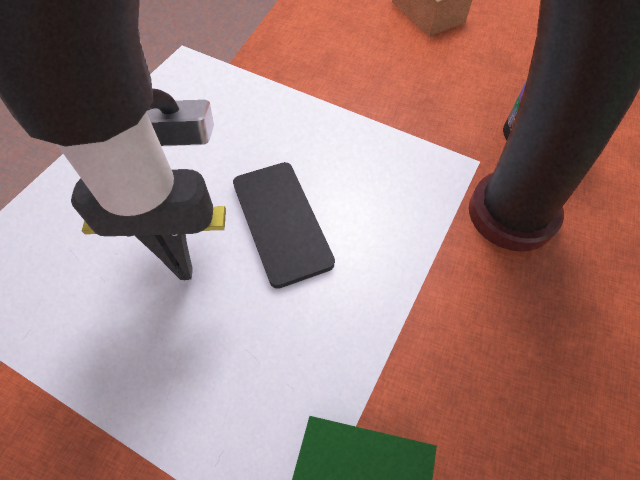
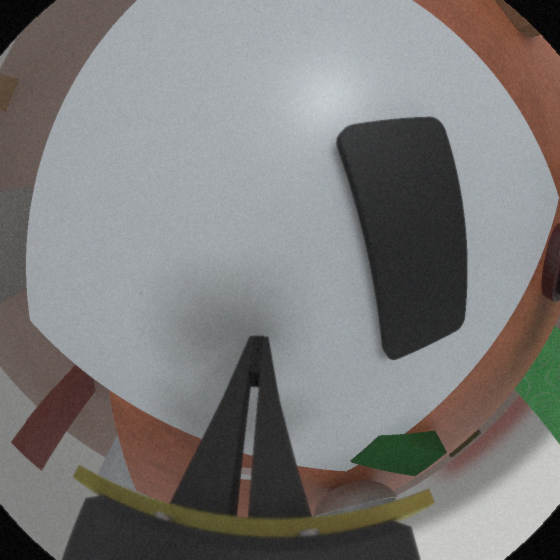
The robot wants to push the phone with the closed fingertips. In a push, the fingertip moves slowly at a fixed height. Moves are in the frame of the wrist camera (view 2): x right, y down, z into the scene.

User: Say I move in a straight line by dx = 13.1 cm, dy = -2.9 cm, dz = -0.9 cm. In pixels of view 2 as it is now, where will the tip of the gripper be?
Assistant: (460, 291)

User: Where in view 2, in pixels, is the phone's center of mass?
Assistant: (422, 245)

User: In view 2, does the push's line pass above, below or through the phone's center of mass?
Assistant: Below it

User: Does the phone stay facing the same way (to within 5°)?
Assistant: No

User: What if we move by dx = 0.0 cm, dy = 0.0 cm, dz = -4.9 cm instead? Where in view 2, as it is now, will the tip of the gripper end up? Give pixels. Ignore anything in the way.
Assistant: (247, 379)

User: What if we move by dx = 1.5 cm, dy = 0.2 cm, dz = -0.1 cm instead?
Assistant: (286, 347)
